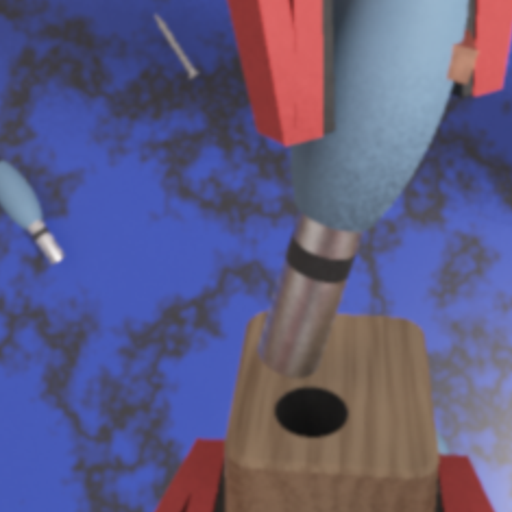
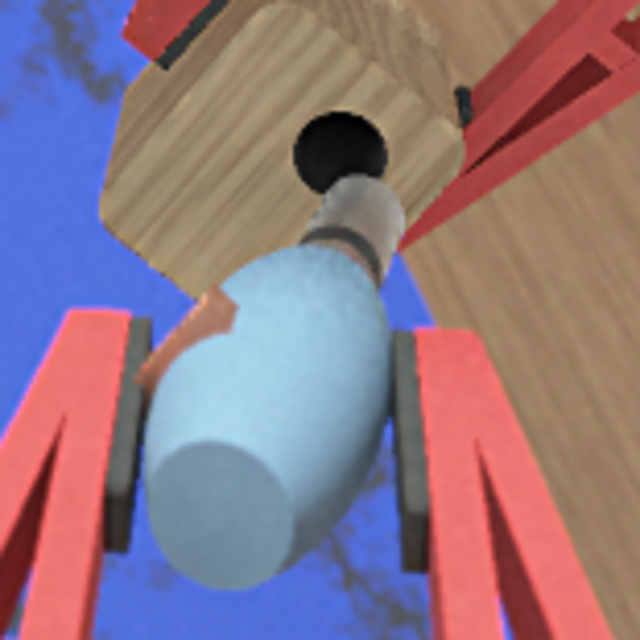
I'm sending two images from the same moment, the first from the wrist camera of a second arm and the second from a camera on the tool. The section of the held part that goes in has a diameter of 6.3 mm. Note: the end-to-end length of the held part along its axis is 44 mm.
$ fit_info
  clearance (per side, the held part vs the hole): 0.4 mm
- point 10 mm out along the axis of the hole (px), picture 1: (313, 326)
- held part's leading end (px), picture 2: (363, 216)
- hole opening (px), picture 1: (311, 411)
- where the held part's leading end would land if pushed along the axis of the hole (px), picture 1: (287, 406)
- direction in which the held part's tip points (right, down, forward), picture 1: [-0.25, 0.91, 0.32]
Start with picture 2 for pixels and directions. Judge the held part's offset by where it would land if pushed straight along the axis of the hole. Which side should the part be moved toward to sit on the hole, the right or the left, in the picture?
left
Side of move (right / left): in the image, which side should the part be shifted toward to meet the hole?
Left
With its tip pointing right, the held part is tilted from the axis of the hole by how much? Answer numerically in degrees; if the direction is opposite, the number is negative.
11.0
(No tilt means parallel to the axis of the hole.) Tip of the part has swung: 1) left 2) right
2
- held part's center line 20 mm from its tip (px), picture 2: (311, 323)
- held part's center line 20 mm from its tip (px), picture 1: (343, 180)
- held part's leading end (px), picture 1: (288, 357)
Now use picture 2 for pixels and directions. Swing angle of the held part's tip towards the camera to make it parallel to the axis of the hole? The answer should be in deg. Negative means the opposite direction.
8.8
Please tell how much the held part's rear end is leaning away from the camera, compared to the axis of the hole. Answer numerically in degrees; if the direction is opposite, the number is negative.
-8.8
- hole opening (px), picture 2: (340, 155)
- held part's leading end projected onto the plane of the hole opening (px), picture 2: (360, 178)
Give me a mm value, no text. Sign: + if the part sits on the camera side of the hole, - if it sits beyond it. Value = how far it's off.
-2.0
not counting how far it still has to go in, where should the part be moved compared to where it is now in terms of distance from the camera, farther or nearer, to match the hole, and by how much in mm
nearer, 2.0 mm
